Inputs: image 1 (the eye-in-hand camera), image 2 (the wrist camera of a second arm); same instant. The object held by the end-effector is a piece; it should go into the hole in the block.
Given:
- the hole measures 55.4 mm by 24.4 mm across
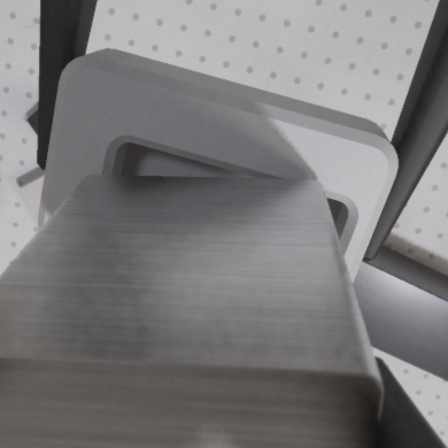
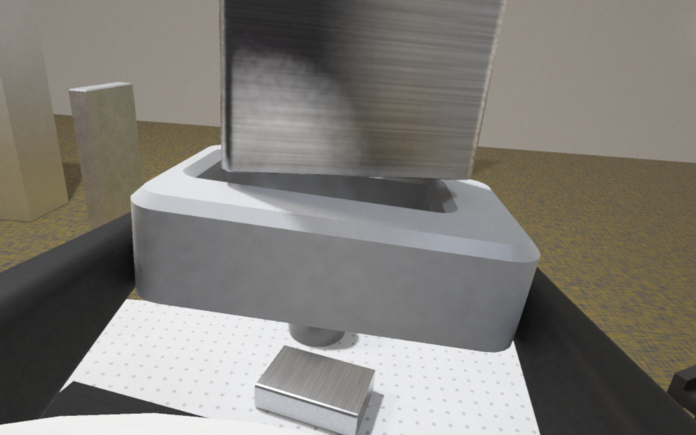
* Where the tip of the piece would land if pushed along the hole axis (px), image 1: (201, 221)
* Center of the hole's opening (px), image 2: (325, 176)
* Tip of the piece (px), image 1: (199, 226)
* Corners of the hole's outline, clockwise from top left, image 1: (116, 140), (353, 207), (317, 301), (97, 238)
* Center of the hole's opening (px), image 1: (220, 223)
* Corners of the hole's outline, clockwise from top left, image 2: (187, 173), (225, 149), (436, 179), (450, 211)
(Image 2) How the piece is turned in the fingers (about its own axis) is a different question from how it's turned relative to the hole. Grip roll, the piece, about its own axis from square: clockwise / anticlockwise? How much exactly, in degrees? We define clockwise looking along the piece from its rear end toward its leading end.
Anticlockwise, 8°
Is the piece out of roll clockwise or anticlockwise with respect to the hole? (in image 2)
Anticlockwise
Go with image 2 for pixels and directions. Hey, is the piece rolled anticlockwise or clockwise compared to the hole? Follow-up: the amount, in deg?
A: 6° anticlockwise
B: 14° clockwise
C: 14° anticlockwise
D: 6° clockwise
C
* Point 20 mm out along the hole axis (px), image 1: (211, 253)
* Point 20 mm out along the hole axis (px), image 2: (335, 88)
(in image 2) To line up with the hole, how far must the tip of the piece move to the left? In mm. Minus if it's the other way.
+4.4
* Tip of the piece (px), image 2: (345, 162)
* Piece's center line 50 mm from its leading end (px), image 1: (176, 324)
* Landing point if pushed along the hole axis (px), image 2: (343, 178)
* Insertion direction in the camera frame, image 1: [0.15, -0.44, 0.89]
